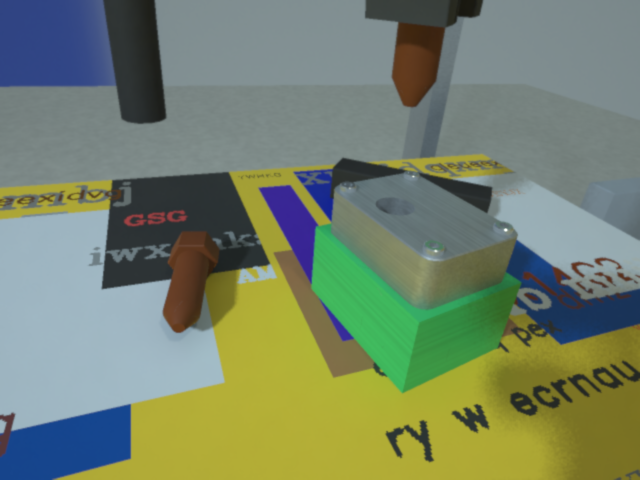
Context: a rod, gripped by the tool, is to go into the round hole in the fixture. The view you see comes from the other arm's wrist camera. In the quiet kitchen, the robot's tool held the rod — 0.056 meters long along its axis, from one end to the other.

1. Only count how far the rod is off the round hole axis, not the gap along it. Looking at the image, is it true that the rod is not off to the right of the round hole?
Yes
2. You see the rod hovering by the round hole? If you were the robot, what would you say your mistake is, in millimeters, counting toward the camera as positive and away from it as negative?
+1.4 mm
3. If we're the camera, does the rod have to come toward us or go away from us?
away from us
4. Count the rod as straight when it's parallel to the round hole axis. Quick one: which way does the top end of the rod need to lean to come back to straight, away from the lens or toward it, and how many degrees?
Away from the lens, 2.8°
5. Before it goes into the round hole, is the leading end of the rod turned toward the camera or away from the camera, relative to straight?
away
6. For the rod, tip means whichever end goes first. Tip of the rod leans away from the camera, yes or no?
Yes
